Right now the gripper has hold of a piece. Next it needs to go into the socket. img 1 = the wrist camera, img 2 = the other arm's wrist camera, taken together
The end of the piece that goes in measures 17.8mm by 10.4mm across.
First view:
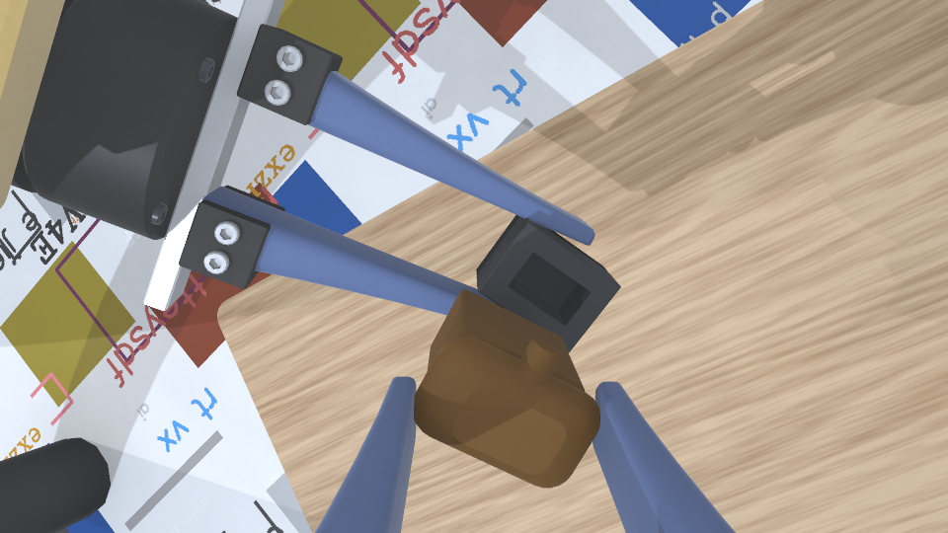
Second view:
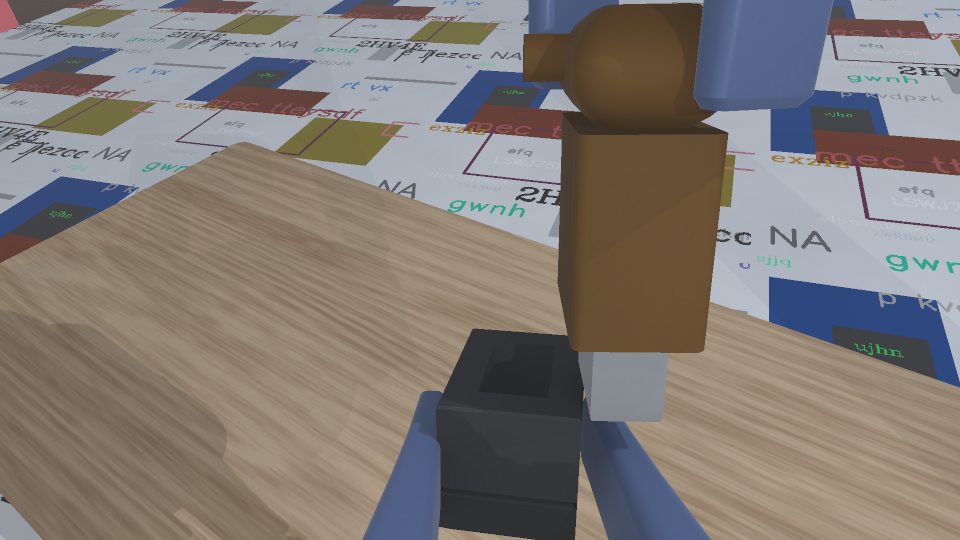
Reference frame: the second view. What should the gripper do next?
Roll the piece 8° clockwise, as seen from its back end. Shift the piece 16 mm left and 6 mm to the far side. Then slide it straight in.
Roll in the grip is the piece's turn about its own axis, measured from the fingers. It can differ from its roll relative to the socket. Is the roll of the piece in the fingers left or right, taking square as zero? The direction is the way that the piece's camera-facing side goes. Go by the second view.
Left
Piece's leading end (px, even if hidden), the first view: x=493, y=326
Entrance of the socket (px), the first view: x=549, y=289
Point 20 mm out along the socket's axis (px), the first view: x=560, y=314
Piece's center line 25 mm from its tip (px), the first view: x=499, y=363
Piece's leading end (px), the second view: x=616, y=392
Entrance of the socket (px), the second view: x=519, y=367
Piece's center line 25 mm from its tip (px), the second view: x=626, y=240
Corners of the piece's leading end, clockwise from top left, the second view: x=579, y=366, x=638, y=367, x=659, y=422, x=591, y=421
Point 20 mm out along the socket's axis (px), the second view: x=521, y=256
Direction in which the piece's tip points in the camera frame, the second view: [0.01, 0.94, 0.33]
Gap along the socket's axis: 0 mm
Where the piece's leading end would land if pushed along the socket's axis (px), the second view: x=616, y=393
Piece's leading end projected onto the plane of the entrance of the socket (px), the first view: x=493, y=325
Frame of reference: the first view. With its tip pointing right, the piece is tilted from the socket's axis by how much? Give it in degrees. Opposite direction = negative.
-1
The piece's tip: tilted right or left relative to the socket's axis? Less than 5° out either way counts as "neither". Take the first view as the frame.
neither
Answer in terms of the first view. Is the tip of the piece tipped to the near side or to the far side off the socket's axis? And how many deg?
0°
